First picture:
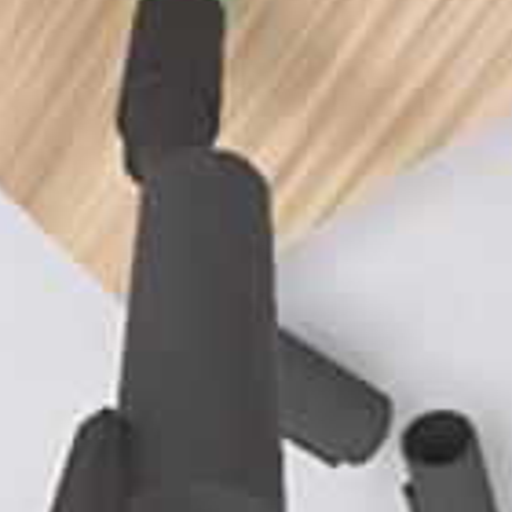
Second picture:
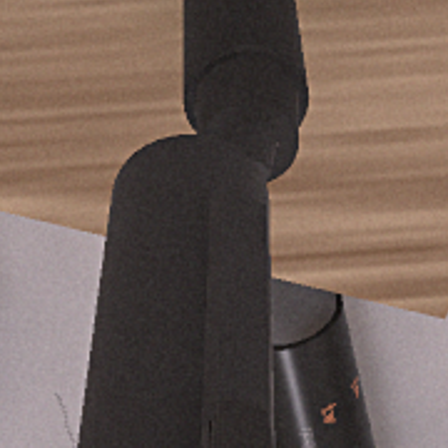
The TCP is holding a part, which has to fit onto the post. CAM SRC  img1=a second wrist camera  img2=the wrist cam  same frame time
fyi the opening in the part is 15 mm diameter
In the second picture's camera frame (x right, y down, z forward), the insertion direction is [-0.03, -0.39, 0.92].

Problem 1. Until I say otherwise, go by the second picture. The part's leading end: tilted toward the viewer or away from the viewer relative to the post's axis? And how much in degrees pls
0°
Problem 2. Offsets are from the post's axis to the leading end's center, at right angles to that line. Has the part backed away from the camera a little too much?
No
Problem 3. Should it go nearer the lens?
No
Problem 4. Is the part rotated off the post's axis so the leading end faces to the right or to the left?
right
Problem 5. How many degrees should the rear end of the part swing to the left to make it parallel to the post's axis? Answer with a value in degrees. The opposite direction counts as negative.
-2
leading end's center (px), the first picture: (205, 202)
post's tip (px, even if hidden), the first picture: (160, 186)
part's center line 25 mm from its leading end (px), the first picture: (201, 326)
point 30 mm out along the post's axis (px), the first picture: (142, 333)
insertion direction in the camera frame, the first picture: [0.03, -0.42, 0.91]
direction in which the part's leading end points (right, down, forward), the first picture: [0.01, -0.39, 0.92]
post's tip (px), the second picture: (252, 175)
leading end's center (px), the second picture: (190, 199)
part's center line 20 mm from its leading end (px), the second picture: (183, 315)
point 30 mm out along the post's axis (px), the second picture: (265, 343)
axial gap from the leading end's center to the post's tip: 9.5 mm
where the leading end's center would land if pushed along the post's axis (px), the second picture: (189, 152)
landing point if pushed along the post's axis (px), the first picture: (208, 161)
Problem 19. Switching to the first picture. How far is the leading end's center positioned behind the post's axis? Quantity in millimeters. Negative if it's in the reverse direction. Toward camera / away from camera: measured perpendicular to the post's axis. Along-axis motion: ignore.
-5.1
